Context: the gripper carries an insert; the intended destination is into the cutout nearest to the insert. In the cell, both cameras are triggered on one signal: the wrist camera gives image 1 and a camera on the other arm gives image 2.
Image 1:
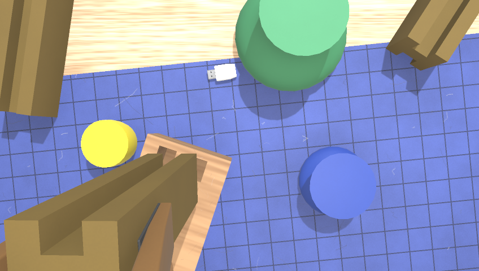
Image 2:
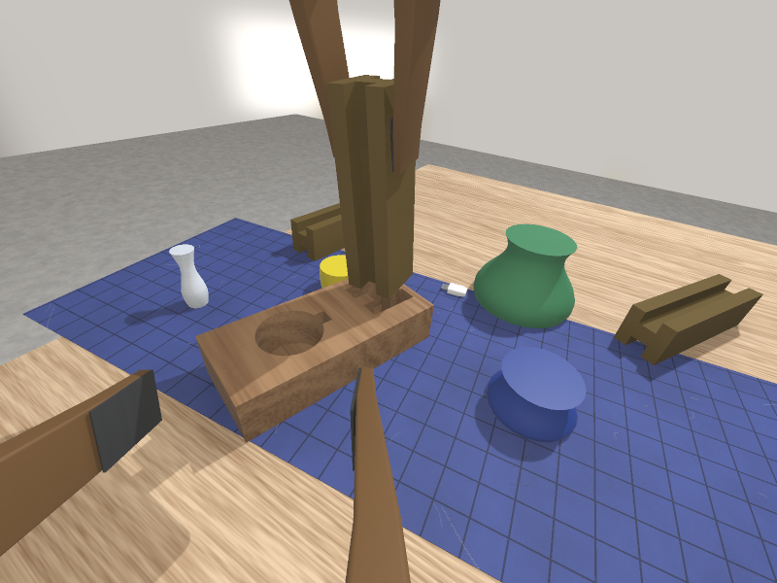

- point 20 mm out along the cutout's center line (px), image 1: [170, 181]
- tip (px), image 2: [381, 279]
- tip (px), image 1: [172, 177]
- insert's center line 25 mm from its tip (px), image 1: [163, 186]
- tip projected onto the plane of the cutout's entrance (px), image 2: [380, 292]
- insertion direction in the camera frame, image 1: [0.00, -0.01, 1.00]
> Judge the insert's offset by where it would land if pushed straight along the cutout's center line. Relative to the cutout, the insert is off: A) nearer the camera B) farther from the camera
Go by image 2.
B
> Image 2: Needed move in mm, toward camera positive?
1.2 mm
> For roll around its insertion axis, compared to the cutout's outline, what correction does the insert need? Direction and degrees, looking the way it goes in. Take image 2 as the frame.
Clockwise 19°
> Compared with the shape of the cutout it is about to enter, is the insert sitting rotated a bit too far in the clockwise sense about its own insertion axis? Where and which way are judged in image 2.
No
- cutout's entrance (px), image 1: [175, 177]
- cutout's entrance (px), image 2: [378, 293]
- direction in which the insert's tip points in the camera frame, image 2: [0.02, 0.79, 0.61]
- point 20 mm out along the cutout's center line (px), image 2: [380, 272]
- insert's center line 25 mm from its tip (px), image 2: [380, 252]
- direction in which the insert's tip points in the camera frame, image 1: [0.05, -0.09, 0.99]
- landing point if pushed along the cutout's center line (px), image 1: [176, 175]
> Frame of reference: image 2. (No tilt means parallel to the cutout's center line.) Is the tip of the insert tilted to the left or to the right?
The tip is tilted to the right.
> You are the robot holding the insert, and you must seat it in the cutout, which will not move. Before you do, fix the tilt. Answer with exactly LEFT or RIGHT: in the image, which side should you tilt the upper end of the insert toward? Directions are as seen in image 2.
RIGHT
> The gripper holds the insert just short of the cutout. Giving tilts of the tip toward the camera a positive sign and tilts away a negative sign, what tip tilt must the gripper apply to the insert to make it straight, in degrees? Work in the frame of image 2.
+2°
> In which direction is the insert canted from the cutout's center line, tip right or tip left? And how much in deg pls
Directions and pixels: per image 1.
3° right
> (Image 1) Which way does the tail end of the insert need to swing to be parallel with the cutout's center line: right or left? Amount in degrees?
3° right
